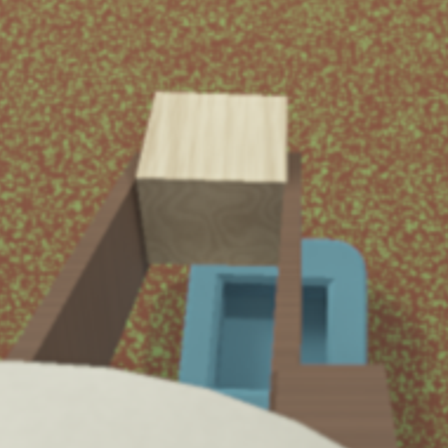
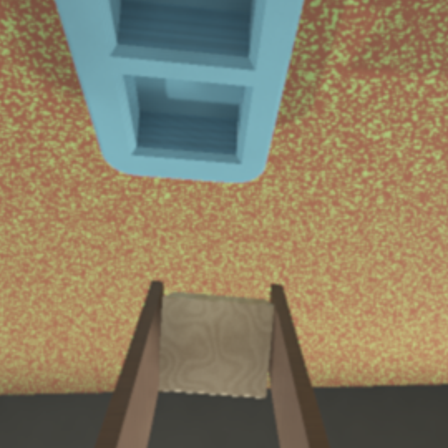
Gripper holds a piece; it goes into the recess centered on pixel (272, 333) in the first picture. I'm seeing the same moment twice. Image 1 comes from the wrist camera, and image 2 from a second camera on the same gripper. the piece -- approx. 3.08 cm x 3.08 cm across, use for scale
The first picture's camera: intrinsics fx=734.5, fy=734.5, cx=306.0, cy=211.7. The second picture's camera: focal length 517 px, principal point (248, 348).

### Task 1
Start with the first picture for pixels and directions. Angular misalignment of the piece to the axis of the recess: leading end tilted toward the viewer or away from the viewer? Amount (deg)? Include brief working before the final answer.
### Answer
If it were straight, the piece would be seen about 25° from end-on
It's seen about 46° from end-on
Its tail end leans 46 - 25 = 21° away from the viewer, so its leading end points toward the viewer
Answer: Toward, 21 degrees

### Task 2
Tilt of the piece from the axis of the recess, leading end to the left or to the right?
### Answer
Left

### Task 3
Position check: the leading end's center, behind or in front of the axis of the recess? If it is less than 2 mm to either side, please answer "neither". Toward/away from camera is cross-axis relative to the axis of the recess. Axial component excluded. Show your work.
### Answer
The first picture: leading end at (220, 219), recess at (272, 333)
The second picture: leading end at (219, 297), recess at (185, 124)
Let g be the gap along the axis, d the offset away from the first picture's camera, and s the offset to the right in the first picture
s ≈ -9.6 mm
In the first picture it looks 28.6 mm out along the axis: 0.27 g + 0.96 d + 0.08 s = 28.6
In the second picture it looks 47.3 mm out along the axis: 0.81 g + 0.56 d + 0.15 s = 47.3
Solving: g = 48.4 mm, d = 17.0 mm
Answer: Behind

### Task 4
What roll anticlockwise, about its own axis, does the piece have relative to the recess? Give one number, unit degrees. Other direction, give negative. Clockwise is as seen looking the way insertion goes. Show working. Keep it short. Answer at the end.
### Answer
Across its leading end, its midline runs from (157, 218) to (282, 221)
Matched to the recess, that would run from (157, 216) to (282, 222)
So it's rolled about 2° anticlockwise
Answer: 2
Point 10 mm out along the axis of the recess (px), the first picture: (271, 324)
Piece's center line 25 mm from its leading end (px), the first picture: (217, 138)
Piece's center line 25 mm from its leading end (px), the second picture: (213, 377)
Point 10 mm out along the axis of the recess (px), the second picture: (183, 154)
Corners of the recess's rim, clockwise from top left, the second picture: (121, 79), (245, 91), (236, 160), (135, 152)
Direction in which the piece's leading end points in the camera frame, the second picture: [0.08, -0.99, -0.15]
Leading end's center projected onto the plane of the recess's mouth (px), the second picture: (225, 156)
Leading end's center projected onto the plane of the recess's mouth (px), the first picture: (233, 285)
